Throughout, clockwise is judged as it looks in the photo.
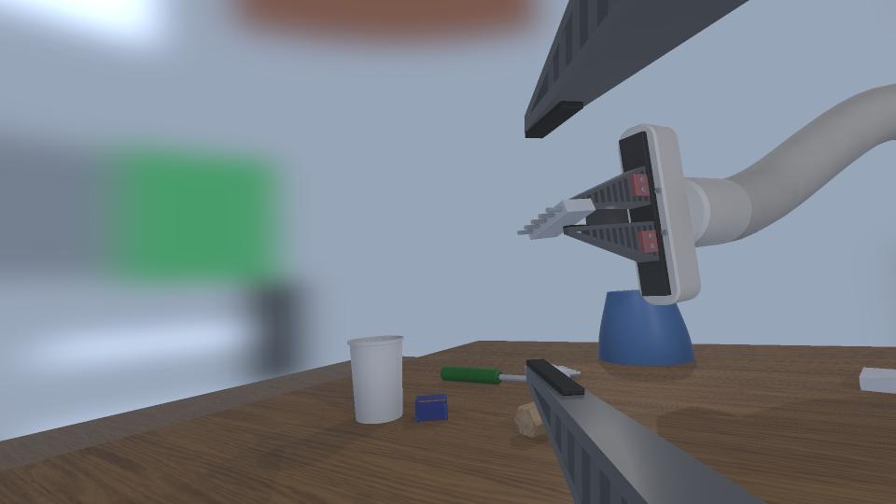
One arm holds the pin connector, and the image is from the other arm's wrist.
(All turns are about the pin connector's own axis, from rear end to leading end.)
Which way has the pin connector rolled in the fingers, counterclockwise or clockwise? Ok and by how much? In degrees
18° counterclockwise
